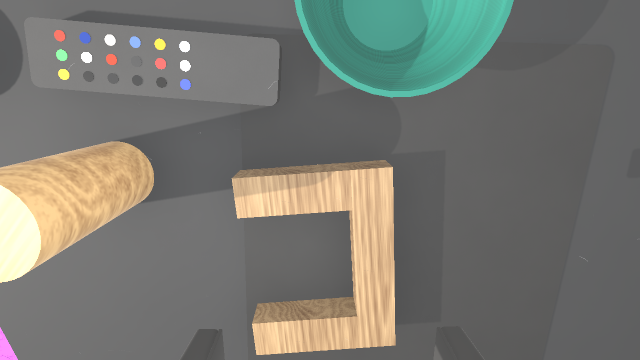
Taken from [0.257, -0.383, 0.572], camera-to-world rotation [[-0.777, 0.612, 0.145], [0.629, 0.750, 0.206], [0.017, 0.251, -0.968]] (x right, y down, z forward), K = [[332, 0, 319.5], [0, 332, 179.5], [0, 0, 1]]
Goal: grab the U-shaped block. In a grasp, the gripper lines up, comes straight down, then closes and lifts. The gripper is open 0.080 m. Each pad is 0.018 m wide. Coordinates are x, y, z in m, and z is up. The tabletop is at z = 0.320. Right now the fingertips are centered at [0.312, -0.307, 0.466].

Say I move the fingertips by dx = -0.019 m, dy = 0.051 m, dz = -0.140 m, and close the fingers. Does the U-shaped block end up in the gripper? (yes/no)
yes
